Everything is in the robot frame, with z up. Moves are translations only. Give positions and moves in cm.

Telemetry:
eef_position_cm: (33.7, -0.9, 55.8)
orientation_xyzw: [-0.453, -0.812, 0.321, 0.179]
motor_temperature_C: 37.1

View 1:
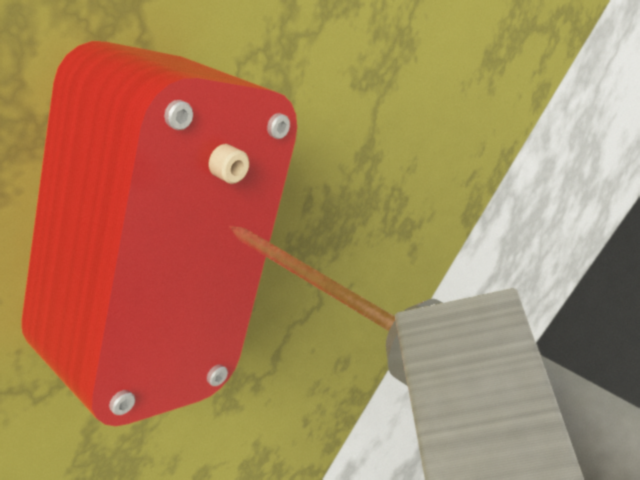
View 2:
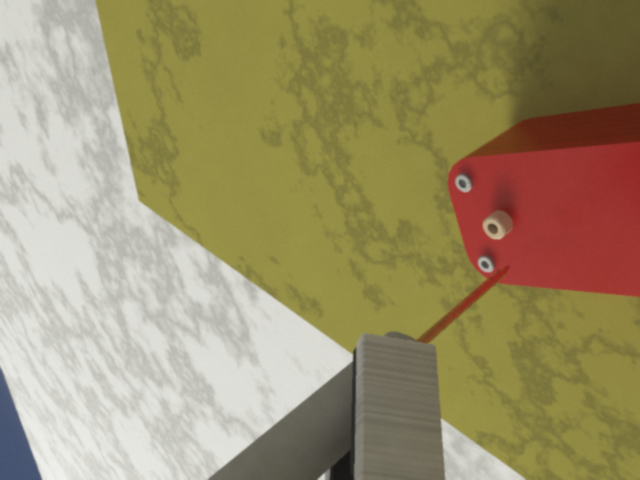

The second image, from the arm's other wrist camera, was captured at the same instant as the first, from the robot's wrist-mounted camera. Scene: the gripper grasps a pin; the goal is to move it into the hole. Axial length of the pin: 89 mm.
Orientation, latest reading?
[-0.453, -0.812, 0.321, 0.179]
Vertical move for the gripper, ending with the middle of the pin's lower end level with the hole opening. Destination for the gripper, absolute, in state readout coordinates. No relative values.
(33.7, -0.9, 55.1)
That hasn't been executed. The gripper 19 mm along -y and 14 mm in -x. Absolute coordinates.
(32.3, -2.8, 55.8)
